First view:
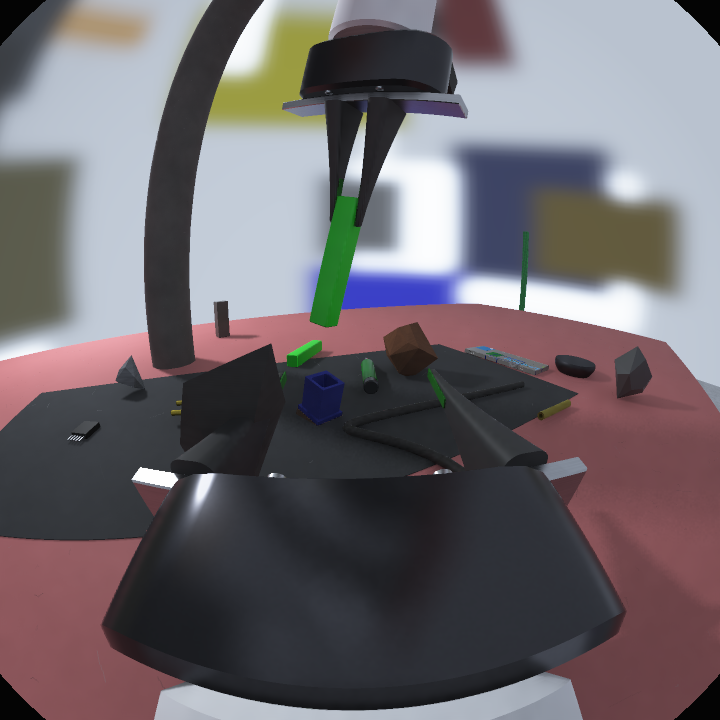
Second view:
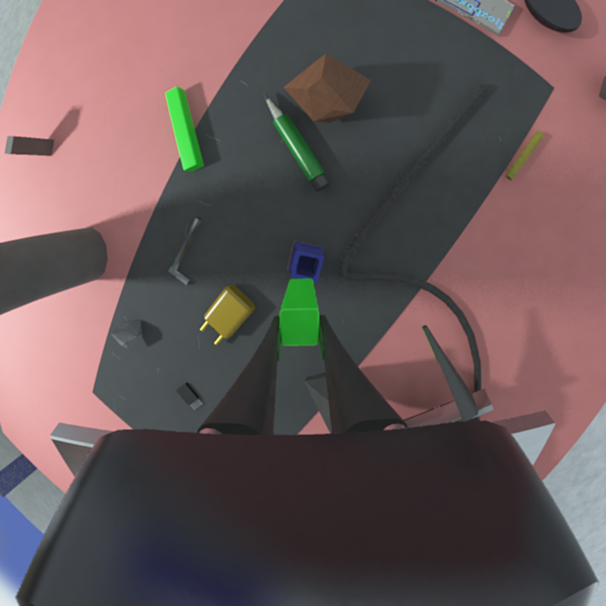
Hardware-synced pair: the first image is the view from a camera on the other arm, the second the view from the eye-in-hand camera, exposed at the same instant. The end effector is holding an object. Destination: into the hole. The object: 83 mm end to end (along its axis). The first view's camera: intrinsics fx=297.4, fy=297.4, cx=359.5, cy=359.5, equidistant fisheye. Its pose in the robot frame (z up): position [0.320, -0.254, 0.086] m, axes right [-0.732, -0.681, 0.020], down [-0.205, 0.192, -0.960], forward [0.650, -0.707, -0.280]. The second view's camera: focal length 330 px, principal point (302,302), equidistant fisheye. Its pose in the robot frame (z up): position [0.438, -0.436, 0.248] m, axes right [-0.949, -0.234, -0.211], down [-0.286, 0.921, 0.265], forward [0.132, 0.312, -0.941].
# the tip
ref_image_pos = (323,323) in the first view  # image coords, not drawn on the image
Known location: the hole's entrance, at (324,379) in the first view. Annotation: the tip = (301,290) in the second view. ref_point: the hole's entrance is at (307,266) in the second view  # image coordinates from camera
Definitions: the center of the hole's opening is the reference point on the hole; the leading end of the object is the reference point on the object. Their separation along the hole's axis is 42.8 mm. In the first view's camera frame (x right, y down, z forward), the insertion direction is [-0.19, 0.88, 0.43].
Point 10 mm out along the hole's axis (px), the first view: (326,367)
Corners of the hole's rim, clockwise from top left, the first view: (310,377), (326,372), (339,382), (323,387)
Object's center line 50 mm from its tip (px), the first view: (340,248)
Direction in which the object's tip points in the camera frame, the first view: [-0.23, 0.92, 0.31]
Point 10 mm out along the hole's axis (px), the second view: (307,269)
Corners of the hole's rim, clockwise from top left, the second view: (299,254), (319,259), (314,278), (295,273)
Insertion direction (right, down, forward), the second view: [-0.02, -0.33, 0.95]
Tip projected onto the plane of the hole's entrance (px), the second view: (300,273)
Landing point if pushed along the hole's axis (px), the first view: (314,379)
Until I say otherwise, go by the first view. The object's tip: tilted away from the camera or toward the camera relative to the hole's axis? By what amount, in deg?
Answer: Toward, 7 degrees
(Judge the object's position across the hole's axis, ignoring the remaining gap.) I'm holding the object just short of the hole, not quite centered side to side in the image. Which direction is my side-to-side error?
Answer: Leftward.
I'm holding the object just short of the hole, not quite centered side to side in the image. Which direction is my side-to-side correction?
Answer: Rightward.
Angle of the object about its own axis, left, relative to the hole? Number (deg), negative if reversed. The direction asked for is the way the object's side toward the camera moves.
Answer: -15
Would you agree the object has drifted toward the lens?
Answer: Yes
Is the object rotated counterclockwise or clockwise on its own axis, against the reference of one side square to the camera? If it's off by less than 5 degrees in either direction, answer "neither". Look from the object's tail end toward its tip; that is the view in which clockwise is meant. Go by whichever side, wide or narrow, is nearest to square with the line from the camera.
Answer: Clockwise
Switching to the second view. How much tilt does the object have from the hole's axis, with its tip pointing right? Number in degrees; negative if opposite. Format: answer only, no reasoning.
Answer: 1
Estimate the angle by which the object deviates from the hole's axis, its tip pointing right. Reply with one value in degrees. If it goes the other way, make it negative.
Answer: 1
